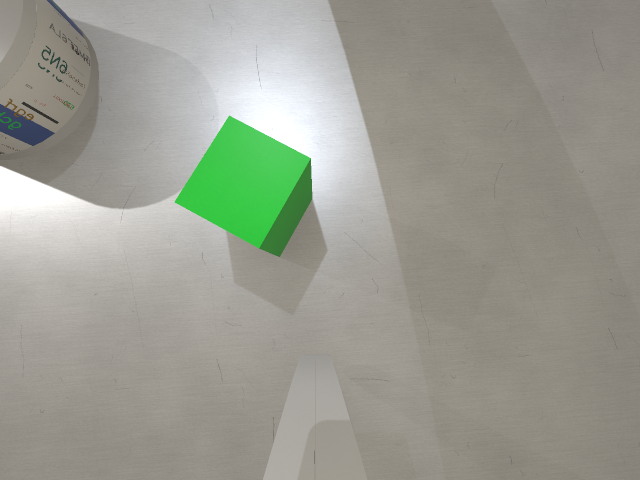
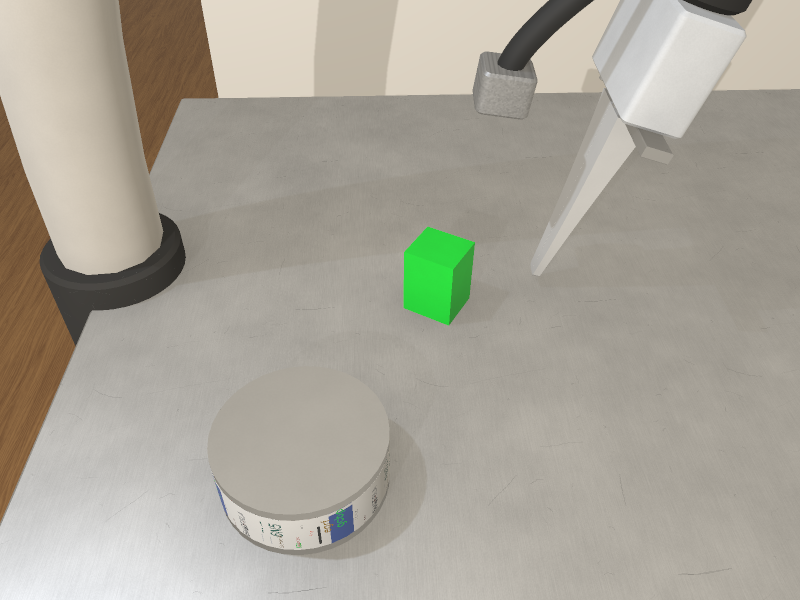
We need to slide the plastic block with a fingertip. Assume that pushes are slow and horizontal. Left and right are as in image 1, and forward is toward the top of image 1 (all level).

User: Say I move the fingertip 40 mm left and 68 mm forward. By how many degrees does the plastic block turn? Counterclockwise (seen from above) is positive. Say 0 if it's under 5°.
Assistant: -22

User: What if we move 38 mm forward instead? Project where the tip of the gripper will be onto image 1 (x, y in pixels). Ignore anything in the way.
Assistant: (315, 268)
